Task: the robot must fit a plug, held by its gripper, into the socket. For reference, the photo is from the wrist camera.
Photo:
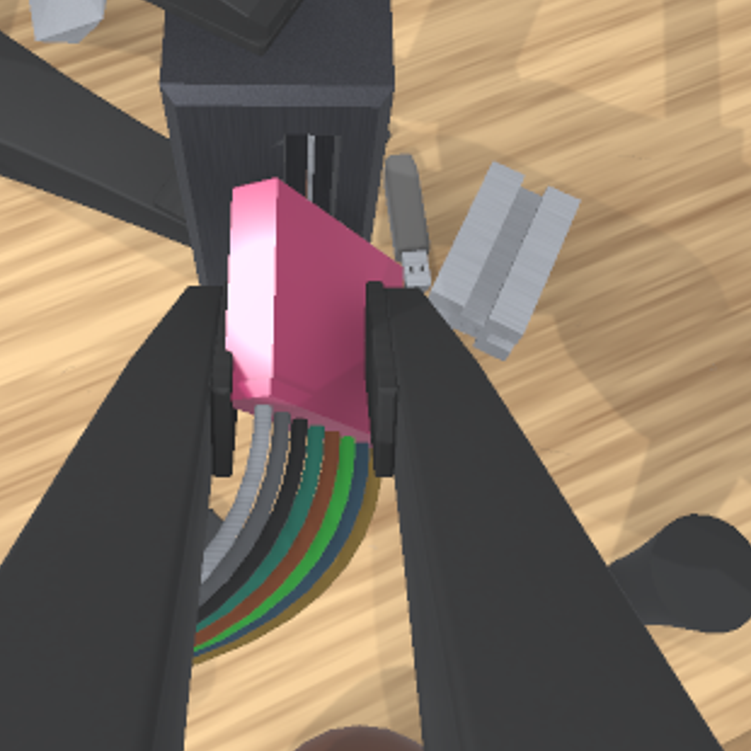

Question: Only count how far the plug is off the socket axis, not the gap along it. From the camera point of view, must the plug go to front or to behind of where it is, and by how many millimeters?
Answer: To front, 1.2 mm

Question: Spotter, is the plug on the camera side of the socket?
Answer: No

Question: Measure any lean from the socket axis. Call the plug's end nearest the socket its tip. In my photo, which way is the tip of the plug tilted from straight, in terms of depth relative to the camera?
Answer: Toward the camera

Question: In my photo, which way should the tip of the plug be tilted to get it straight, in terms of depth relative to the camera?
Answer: Away from the camera

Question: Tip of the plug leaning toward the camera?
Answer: Yes

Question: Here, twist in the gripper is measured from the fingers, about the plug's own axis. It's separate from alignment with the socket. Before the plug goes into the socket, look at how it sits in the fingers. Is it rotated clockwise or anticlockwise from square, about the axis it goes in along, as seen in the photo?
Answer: It's rotated anticlockwise from square.

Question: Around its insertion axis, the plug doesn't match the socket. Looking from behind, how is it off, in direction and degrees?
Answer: Counter-clockwise by 30.7°

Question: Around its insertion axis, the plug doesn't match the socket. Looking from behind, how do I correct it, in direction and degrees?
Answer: Clockwise by 30.7°

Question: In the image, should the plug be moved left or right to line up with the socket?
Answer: Left

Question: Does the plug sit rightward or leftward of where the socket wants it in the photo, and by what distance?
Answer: Rightward, 2.1 mm

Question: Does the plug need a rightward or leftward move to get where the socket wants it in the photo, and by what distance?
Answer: Leftward, 2.1 mm
